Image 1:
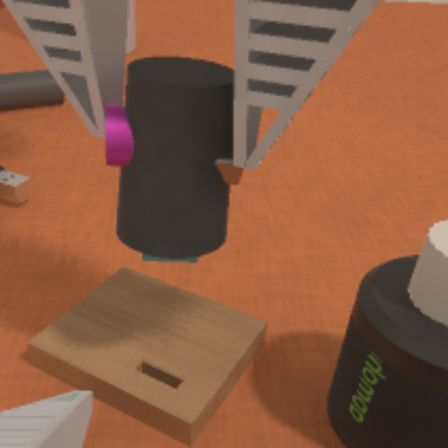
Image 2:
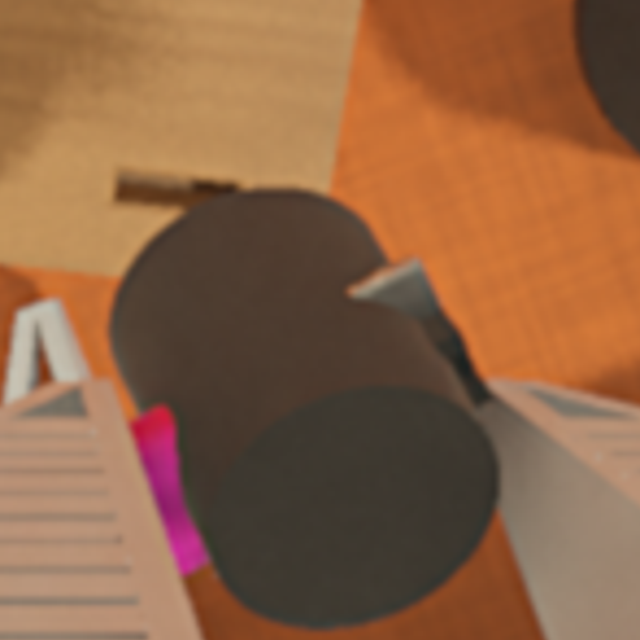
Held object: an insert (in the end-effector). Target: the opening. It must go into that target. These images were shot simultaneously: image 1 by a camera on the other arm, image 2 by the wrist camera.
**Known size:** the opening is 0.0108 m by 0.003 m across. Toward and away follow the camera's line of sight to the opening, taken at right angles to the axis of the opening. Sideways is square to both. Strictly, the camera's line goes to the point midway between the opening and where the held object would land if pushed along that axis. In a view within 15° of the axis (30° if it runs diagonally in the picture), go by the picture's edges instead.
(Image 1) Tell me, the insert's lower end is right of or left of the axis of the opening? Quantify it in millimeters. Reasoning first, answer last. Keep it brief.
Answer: Tip at (169, 258), opening at (158, 373)
Gap along the axis ≈ 28.5 mm
Pushed straight in, it lands at (168, 364)
Its miss has a component of 9.9 px right
Scale that way ≈ 4.53 px/mm
Offset = 9.9 / 4.53 = 2.2 mm
=> right, 2.2 mm

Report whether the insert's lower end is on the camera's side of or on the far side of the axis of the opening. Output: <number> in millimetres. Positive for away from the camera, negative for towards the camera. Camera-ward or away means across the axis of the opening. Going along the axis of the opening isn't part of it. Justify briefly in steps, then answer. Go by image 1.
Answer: Image 1: tip at (169, 258), opening at (158, 373)
Image 2: tip at (231, 276), opening at (176, 194)
Let g be the gap along the axis, d the offset away from image 1's camera, and s the offset to the right in image 1
s ≈ 2.2 mm
In image 1 it looks 21.6 mm out along the axis: 0.69 g + 0.72 d - 0.01 s = 21.6
In image 2 it looks 6.8 mm out along the axis: 0.33 g - 0.94 d - 0.11 s = 6.8
Solving: g = 28.7 mm, d = 2.6 mm
=> 2.6

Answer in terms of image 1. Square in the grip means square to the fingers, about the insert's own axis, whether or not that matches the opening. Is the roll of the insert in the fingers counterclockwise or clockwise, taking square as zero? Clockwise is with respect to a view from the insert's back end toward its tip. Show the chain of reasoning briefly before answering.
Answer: Across its tip, its midline runs from (143, 257) to (195, 259)
Square in the fingers, that would run from (146, 250) to (193, 266)
So it's rolled about 27° counterclockwise
=> counterclockwise

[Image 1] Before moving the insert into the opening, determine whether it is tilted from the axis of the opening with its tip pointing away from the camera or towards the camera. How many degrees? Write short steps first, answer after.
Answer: If it were straight, the insert would be seen about 56° from end-on
It's seen about 54° from end-on
Its back end leans 56 - 54 = 2° towards the camera, so its tip points away from the camera
=> away, 2 degrees

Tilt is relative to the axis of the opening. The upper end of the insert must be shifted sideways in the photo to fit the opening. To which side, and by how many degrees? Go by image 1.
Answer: Left, 3°

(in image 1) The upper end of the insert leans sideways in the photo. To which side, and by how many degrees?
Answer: Right, 3°

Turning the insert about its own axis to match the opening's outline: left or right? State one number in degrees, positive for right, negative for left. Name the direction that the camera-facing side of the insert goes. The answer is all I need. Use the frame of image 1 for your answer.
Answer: -34

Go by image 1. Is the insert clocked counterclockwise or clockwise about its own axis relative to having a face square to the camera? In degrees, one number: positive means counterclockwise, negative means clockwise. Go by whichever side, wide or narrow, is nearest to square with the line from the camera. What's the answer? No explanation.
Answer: 4

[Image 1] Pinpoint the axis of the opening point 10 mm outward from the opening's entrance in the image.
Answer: (158, 339)

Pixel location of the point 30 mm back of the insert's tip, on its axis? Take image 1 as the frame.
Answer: (181, 100)

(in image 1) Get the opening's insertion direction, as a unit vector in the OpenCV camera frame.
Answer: [-0.04, 0.79, 0.61]

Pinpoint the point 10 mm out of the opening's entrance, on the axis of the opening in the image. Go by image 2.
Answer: (189, 233)

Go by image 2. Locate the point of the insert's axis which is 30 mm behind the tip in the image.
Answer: (334, 471)

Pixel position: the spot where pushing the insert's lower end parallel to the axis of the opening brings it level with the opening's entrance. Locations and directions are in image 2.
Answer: (186, 158)

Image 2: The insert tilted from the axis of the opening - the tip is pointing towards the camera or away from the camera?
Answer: towards

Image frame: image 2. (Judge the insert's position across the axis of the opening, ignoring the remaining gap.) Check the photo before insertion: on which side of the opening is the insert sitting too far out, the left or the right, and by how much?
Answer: The right, 1.9 mm
